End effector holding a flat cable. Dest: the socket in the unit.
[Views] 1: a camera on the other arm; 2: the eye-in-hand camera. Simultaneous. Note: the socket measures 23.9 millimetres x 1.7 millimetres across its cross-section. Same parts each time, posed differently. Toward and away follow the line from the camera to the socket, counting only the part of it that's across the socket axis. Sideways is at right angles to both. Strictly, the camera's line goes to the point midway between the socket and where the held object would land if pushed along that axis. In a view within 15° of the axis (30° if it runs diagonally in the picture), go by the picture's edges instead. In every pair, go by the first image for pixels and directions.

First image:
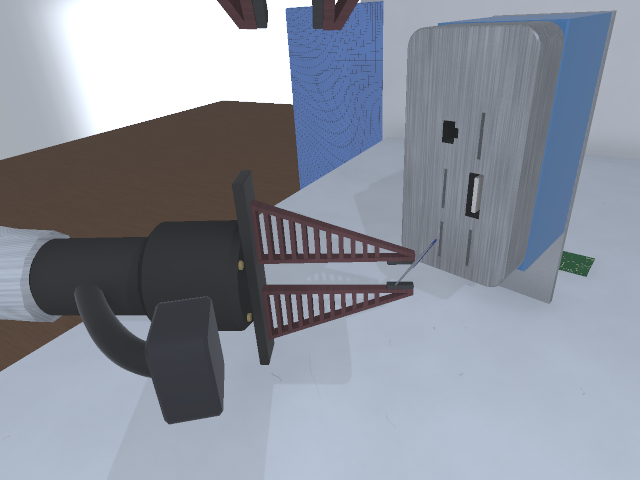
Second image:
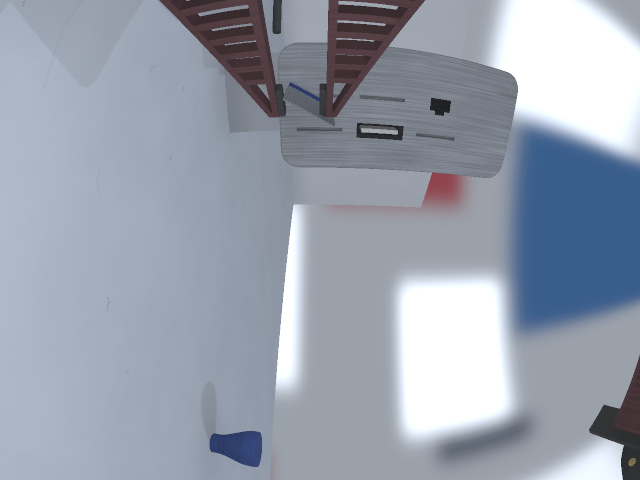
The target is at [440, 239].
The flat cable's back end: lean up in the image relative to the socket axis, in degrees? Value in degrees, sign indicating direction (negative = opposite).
-6
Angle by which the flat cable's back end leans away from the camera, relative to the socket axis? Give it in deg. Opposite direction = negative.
-6
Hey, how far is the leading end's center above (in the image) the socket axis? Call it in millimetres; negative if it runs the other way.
-0.8
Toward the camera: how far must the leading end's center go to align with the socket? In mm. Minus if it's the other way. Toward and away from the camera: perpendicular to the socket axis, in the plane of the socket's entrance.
+4.4
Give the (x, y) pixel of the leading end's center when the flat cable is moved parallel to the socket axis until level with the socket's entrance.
[436, 243]

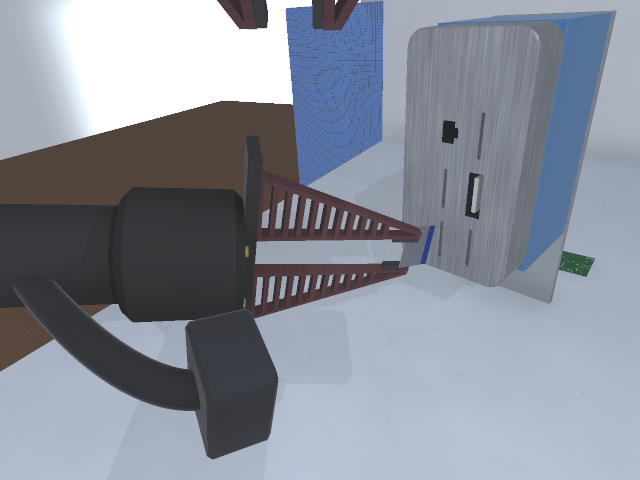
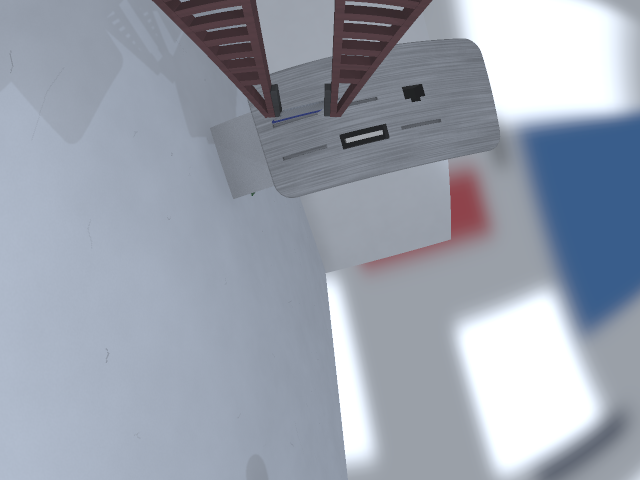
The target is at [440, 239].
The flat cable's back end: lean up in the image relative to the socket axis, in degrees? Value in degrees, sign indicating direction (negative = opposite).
+13
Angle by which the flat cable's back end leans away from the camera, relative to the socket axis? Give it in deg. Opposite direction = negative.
-15
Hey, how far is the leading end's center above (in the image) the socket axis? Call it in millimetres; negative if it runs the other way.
+0.1
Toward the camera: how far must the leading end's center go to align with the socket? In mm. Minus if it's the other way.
-0.1
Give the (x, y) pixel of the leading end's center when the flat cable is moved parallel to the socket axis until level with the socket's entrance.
[440, 239]

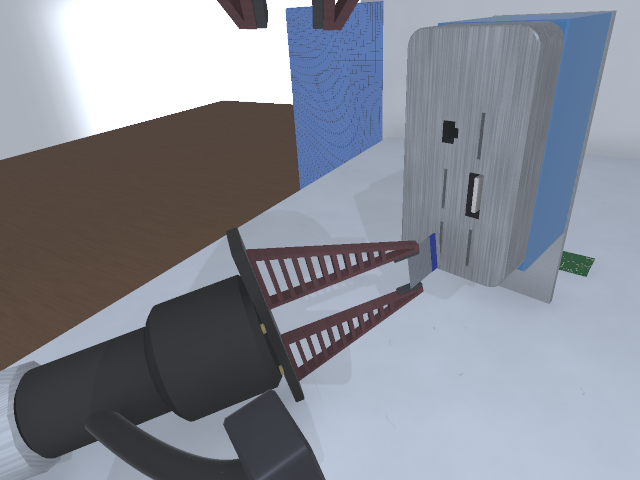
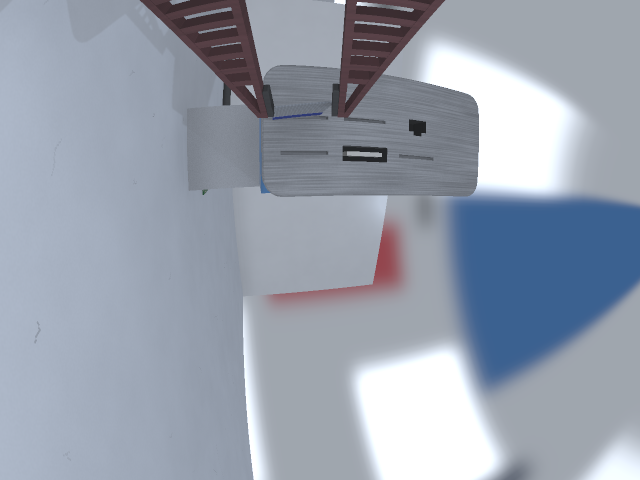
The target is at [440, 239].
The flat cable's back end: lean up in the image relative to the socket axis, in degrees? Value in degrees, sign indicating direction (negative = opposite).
-2
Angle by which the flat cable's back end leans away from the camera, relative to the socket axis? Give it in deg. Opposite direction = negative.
+1
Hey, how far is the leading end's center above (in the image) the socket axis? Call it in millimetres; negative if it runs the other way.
-3.7
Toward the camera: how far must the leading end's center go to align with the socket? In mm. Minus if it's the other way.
+3.2
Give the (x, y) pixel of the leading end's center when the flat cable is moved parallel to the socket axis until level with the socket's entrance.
[440, 246]

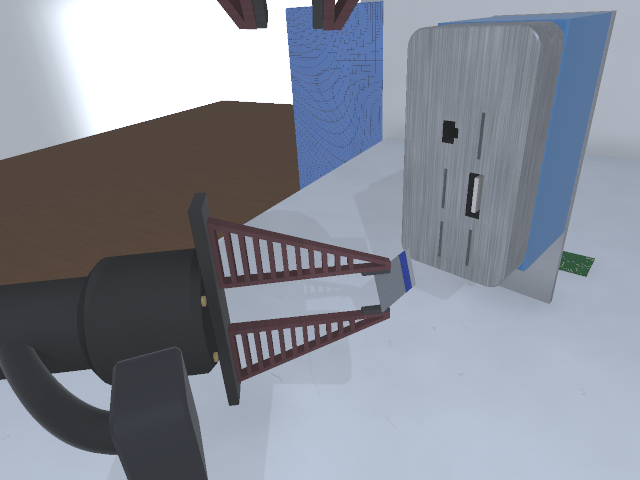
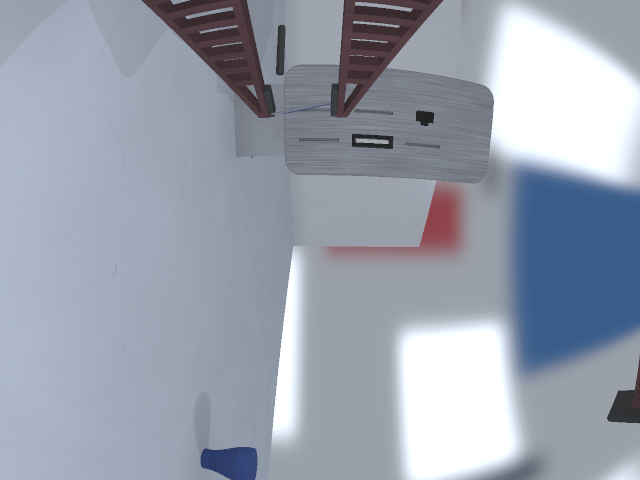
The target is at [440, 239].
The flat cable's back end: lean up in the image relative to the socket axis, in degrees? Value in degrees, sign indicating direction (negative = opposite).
-3
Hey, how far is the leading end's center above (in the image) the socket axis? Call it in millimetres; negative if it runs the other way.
-3.4
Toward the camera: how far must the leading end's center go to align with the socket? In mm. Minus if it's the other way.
+3.9
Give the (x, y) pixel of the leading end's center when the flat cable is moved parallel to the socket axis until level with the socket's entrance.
[439, 246]

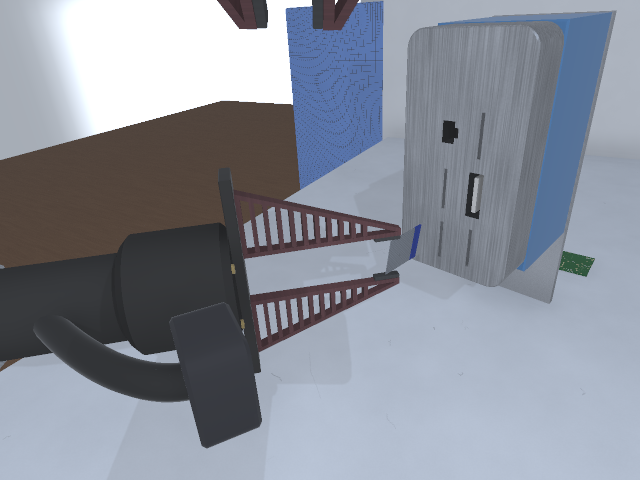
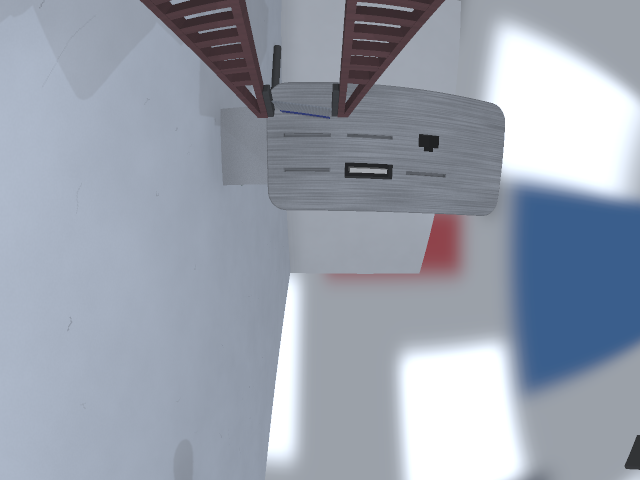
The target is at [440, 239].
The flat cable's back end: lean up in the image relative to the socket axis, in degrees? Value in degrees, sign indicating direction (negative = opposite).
+1
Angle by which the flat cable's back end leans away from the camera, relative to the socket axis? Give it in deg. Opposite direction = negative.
+1
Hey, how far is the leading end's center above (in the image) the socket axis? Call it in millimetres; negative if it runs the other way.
+7.0
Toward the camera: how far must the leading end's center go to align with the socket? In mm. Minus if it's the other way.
+6.9
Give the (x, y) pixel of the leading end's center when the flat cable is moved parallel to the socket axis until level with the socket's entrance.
[426, 235]
